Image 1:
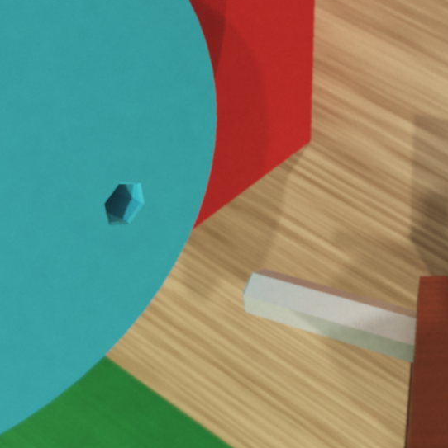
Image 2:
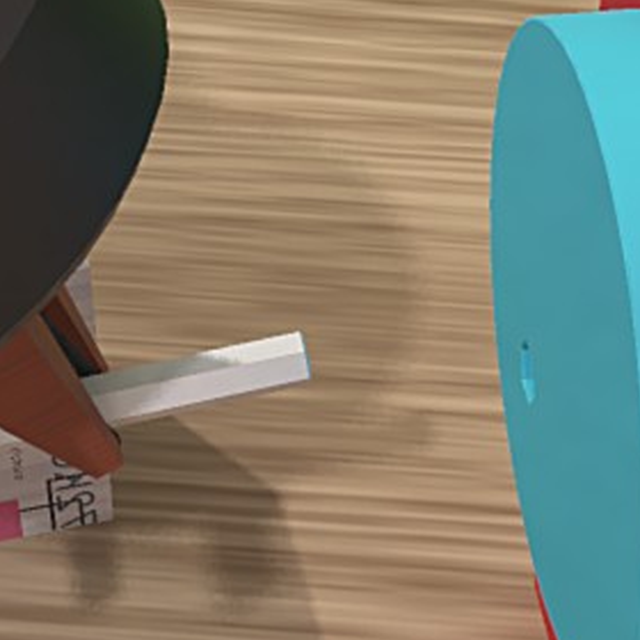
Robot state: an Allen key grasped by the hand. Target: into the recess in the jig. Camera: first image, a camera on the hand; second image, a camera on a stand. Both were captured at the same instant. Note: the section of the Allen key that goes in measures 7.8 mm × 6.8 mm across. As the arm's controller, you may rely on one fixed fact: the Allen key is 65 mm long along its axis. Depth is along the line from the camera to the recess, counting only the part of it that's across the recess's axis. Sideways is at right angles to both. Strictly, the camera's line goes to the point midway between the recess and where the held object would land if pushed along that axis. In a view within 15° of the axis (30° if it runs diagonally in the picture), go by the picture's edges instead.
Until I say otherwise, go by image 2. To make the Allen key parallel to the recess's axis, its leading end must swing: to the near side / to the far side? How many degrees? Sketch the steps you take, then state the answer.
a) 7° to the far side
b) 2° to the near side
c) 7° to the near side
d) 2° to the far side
If it were straight, the Allen key would be seen about 85° from end-on
It's seen about 87° from end-on
Its back end leans 87 - 85 = 2° to the far side, so its leading end points to the near side
Final answer: d

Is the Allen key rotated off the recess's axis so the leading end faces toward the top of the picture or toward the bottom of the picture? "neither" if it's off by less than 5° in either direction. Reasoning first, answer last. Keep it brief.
Leading end at (307, 357)
20 mm back along its center line: (166, 388)
If it were straight, that would be at (164, 371)
The difference has a component of 16.3 px toward the bottom of the picture
At about 7.24 px/mm, that's 16.3 / 7.24 = 2.3 mm
Its back end leans asin(2.3 / 20) = 7° that way, so its leading end points toward the top of the picture
Final answer: Up

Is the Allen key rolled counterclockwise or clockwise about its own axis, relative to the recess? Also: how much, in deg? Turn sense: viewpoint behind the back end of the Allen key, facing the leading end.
Counterclockwise, 1°

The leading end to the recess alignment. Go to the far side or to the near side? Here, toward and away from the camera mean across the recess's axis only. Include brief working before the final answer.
Image 2: leading end at (307, 357), recess at (527, 372)
Image 1: leading end at (252, 289), recess at (124, 203)
Let g be the gap along the axis, d the offset away from image 2's camera, and s the offset downward in image 2
s ≈ -5.1 mm
In image 2 it looks 30.3 mm out along the axis: 0.98 g + 0.19 d = 30.3
In image 1 it looks 24.0 mm out along the axis: 0.75 g + 0.66 d - 0.06 s = 24.0
Solving: g = 30.7 mm, d = 1.0 mm
Final answer: Near side
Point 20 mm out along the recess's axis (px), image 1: (210, 239)
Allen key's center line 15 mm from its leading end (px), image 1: (334, 313)
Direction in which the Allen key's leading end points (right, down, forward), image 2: [0.97, -0.20, 0.12]
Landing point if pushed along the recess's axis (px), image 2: (522, 336)
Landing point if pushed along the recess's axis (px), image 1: (117, 229)
